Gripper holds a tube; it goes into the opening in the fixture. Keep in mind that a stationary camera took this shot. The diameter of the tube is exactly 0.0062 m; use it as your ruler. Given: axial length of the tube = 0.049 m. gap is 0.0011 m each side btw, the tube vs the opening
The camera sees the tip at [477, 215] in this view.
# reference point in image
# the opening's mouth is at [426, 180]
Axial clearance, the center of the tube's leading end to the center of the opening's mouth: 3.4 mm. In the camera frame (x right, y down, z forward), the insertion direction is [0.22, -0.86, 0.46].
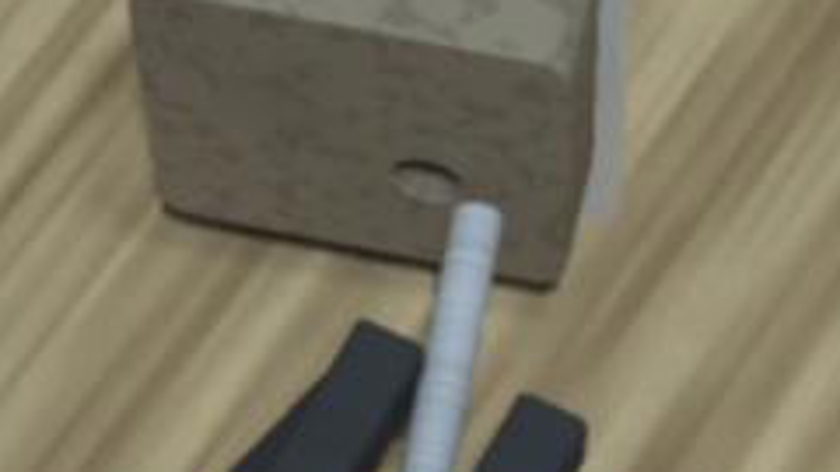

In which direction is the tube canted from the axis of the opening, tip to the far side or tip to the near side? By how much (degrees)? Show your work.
If it were straight, the tube would be seen about 61° from end-on
It's seen about 61° from end-on
Its rear end leans 61 - 61 = 0°
Final answer: 0°

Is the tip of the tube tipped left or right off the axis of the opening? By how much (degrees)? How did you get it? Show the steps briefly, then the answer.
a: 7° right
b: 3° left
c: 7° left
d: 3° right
Tip at [477, 215]
30 mm back along its center line: [434, 436]
If it were straight, that would be at [420, 432]
The difference has a component of 14.2 px right
At about 8.57 px/mm, that's 14.2 / 8.57 = 1.7 mm
Its rear end leans asin(1.7 / 30) = 3° that way, so its tip points left
Final answer: b

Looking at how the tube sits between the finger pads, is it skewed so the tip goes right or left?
left
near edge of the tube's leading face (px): [481, 203]
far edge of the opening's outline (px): [422, 197]
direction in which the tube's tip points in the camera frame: [0.16, -0.88, 0.45]
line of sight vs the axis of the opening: 60°
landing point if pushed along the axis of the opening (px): [484, 192]
